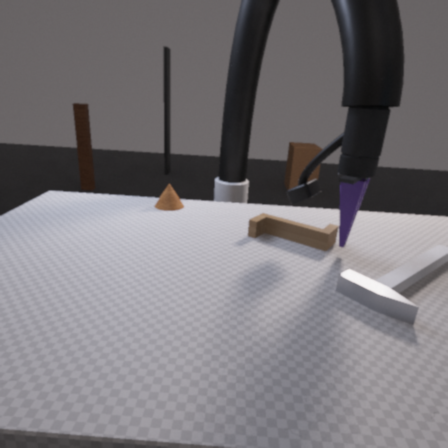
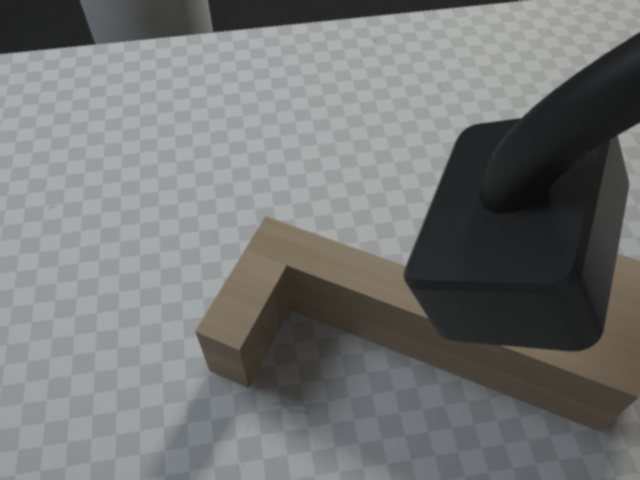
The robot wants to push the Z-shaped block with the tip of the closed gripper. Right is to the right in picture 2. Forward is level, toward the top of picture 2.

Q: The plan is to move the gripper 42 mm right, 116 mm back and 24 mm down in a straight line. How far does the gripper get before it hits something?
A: About 73 mm
